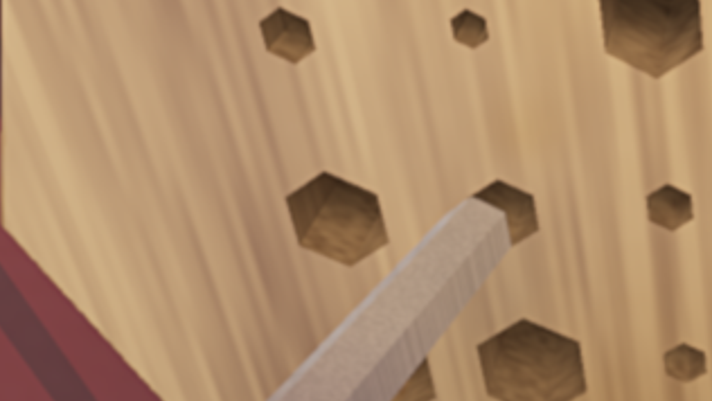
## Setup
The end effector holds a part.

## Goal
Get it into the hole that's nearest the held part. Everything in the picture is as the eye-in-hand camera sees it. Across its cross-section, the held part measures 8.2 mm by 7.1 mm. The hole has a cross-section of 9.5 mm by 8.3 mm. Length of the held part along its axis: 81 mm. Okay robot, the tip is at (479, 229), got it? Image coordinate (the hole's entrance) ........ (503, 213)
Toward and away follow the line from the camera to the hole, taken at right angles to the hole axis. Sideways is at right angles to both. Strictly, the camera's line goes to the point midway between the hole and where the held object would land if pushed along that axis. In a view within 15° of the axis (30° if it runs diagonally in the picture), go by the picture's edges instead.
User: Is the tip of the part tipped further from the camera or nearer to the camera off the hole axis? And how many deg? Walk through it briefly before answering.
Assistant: Tip at (479, 229)
30 mm back along its center line: (383, 339)
If it were straight, that would be at (426, 368)
The difference has a component of 10.2 px nearer to the camera
At about 8.47 px/mm, that's 10.2 / 8.47 = 1.2 mm
Its tail end leans asin(1.2 / 30) = 2° that way, so its tip points further from the camera
Final answer: 2° further
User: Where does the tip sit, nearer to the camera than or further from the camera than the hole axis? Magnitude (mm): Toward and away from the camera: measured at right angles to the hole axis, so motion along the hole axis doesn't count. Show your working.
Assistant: Tip at (479, 229), hole at (503, 213)
Gap along the axis ≈ 13.5 mm
Pushed straight in, it lands at (498, 180)
Its miss has a component of 29.0 px nearer to the camera
Scale that way ≈ 7.14 px/mm
Offset = 29.0 / 7.14 = 4.1 mm
Final answer: 4.1 mm nearer
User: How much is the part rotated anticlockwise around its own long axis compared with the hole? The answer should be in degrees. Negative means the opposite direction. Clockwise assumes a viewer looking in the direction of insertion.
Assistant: 3
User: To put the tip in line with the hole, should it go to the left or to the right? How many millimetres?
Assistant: 2.0 mm right
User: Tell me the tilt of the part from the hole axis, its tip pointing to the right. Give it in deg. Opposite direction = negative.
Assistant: 9
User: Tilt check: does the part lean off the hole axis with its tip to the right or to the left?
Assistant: right
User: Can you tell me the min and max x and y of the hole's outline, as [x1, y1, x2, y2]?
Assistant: [468, 180, 538, 246]
